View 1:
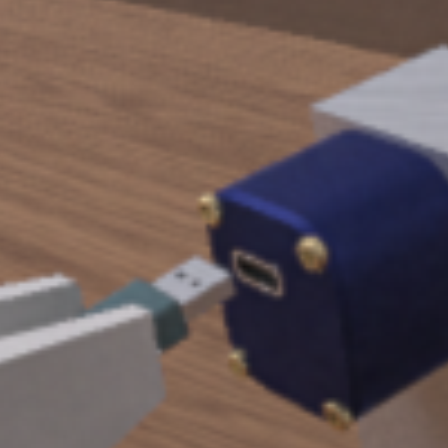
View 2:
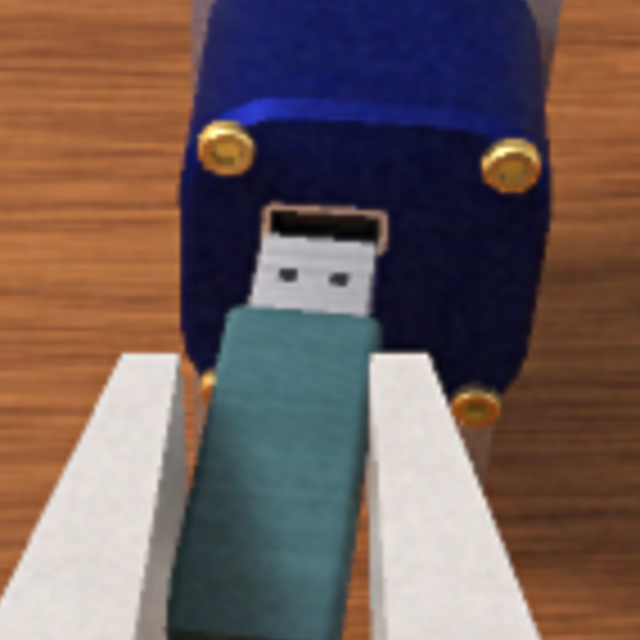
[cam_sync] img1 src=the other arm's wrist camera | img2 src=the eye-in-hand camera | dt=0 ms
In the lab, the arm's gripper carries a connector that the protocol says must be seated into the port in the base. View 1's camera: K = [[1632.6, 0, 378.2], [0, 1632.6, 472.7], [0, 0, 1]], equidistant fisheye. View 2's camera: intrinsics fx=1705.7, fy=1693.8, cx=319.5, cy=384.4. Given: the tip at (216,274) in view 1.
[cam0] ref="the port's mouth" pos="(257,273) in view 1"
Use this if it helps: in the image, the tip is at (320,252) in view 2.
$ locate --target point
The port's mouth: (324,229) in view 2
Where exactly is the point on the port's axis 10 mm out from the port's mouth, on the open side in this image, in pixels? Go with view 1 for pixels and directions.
(217,294)

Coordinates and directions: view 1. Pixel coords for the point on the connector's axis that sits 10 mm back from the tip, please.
(173,300)

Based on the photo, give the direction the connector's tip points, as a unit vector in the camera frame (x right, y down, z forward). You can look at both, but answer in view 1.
[0.76, -0.54, 0.37]

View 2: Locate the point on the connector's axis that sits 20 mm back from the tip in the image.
(294,397)

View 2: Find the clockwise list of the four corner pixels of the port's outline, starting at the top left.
(270,209), (381,216), (378,250), (269,243)

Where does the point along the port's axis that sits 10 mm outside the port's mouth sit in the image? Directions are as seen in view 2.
(320,287)

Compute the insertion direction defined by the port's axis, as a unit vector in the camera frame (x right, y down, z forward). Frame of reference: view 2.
[0.05, -0.69, 0.73]

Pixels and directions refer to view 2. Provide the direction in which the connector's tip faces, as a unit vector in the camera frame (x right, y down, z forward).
[0.13, -0.76, 0.63]

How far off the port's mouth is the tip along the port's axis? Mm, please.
9.1 mm

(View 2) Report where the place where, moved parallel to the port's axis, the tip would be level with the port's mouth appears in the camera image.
(324,200)

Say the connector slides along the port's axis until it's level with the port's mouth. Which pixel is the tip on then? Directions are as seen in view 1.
(253,254)

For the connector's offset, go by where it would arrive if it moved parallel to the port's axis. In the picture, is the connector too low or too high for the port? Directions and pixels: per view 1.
It's too high in the picture.

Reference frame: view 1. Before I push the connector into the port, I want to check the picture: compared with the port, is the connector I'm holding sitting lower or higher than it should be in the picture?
higher

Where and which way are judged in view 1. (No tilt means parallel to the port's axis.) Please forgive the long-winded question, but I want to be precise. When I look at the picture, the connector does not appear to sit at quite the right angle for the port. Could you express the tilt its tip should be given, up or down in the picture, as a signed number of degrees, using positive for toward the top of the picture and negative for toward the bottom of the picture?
-3.5°

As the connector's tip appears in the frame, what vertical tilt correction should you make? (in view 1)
Tip tilted down

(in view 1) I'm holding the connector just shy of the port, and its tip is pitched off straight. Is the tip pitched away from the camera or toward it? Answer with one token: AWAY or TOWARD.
TOWARD

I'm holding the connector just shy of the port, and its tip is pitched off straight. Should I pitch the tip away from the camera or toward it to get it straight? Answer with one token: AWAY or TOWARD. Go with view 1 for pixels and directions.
AWAY

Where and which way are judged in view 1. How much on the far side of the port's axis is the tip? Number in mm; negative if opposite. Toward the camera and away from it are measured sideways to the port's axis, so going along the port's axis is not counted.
-2.0

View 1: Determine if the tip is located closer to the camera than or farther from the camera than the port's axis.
closer

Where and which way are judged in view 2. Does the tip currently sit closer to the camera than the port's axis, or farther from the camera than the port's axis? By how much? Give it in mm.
4.1 mm closer

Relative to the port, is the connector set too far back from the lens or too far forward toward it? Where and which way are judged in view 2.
Too far forward toward the lens, 4.1 mm.
